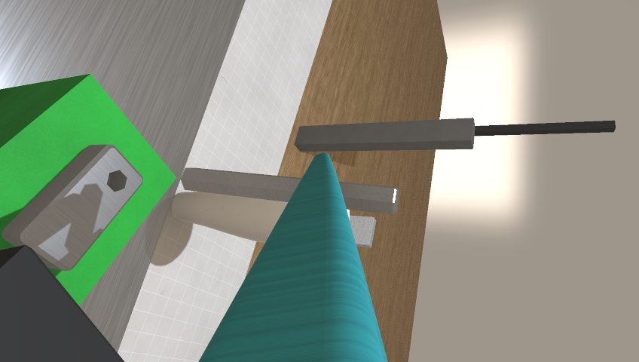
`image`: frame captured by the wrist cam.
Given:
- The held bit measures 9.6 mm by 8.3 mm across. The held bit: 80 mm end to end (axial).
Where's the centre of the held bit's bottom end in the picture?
(187, 178)
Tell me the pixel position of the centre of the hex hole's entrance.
(117, 180)
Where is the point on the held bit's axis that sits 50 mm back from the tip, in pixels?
(308, 191)
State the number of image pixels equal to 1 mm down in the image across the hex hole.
2.3
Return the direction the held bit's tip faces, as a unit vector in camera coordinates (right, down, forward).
[-0.94, -0.09, 0.33]
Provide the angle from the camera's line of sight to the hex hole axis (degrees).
34.7 deg
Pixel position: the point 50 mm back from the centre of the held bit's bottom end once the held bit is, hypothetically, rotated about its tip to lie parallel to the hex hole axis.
(300, 181)
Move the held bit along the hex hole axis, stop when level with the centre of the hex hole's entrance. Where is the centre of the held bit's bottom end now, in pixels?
(112, 176)
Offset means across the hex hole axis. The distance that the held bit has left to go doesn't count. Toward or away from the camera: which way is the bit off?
Toward the camera
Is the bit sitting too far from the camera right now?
No
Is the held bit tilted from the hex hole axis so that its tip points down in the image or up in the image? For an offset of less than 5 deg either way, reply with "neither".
neither
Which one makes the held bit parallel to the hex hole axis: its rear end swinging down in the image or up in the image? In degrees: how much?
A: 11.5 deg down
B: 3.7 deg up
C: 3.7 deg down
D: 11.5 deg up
B
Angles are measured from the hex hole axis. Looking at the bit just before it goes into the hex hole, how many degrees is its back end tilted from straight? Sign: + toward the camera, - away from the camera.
-8.3°
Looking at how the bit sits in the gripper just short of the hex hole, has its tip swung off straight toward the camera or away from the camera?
Its tip has swung 8.3° toward the camera.
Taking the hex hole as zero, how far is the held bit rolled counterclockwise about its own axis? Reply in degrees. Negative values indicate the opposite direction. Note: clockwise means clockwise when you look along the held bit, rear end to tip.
-14.2
